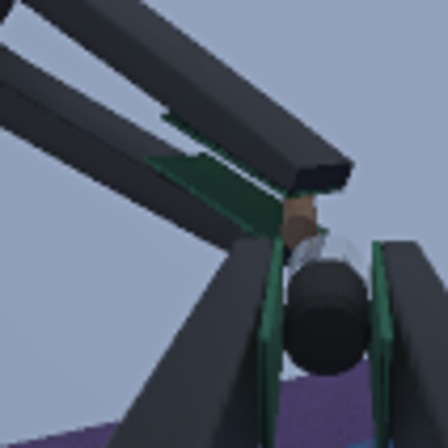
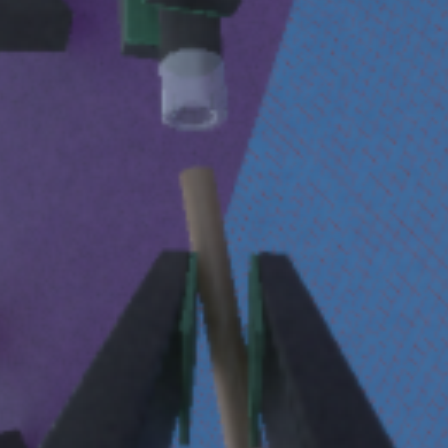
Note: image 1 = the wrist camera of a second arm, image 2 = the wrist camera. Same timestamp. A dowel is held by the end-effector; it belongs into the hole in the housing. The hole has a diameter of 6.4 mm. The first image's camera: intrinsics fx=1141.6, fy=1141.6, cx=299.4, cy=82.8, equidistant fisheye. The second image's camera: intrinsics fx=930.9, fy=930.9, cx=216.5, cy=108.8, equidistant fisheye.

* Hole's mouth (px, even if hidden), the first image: (327, 270)
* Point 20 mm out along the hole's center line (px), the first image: (327, 226)
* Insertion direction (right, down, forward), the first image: [-0.03, 0.17, -0.98]
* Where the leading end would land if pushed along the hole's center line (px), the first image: (297, 259)
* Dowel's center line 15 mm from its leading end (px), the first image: (299, 214)
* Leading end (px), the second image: (196, 173)
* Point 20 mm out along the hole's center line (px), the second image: (201, 234)
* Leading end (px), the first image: (299, 233)
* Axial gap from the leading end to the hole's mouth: 11.6 mm
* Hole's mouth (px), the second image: (194, 118)
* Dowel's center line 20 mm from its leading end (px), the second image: (218, 299)
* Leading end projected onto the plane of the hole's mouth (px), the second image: (193, 106)
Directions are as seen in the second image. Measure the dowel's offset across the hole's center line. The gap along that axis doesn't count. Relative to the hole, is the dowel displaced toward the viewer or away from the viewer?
Toward the viewer
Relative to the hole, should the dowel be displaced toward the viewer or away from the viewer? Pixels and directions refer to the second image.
Away from the viewer
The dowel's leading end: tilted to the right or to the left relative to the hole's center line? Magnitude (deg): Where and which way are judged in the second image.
6° left
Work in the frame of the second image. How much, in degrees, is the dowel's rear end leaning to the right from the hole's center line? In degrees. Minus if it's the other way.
6
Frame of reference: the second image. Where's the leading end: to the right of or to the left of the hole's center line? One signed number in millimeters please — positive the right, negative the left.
-0.1
